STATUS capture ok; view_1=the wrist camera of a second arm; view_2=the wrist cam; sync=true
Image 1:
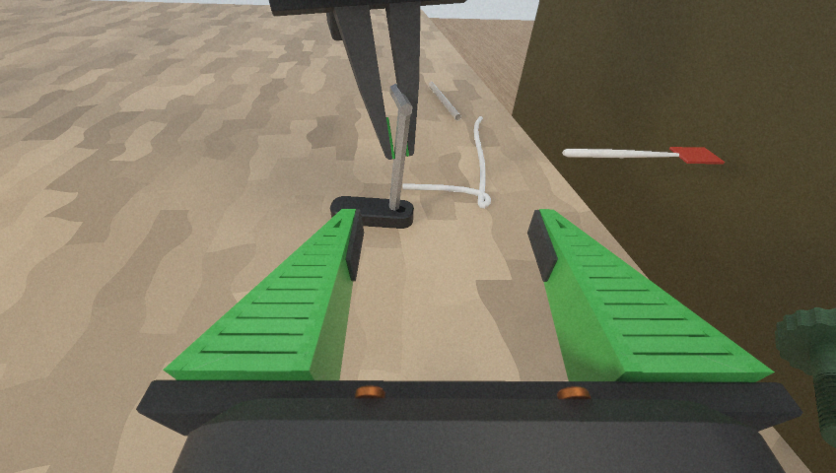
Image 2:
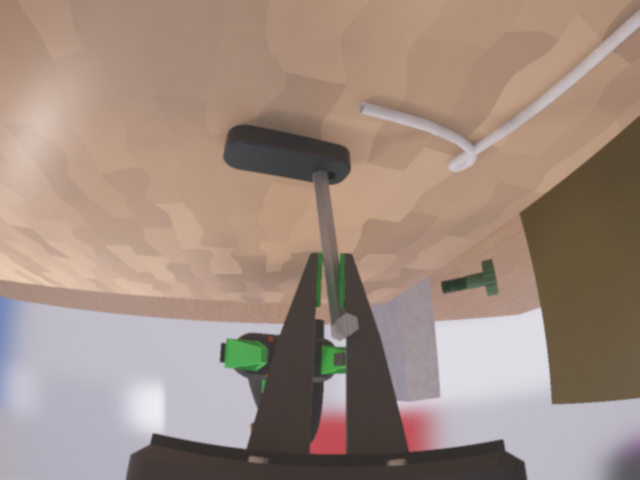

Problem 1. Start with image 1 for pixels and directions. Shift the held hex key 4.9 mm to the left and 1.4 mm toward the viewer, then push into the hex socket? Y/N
No. That move goes the wrong way. Tilt the held hex key's back end 5.3° to the left, pivoting on its tip. Roll it 18.8° clockwise, as seen from its back end. Shift the held hex key 4.9 mm to the right and 1.4 mm toward the viewer. Then slide it straight in.
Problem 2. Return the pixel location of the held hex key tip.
[393, 207]
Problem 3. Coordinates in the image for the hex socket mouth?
[400, 209]
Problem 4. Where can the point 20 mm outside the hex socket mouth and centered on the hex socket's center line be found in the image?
[400, 186]
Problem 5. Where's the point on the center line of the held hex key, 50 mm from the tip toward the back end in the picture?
[400, 146]
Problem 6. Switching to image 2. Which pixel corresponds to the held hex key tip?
[319, 173]
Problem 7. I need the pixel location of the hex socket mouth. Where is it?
[328, 175]
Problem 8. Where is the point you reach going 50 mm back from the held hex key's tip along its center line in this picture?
[332, 273]
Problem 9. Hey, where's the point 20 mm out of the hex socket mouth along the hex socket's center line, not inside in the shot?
[330, 211]
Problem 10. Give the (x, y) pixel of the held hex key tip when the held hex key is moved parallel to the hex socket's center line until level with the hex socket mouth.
[319, 173]
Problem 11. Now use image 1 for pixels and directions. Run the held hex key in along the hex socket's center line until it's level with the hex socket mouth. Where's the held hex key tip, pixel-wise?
[393, 208]
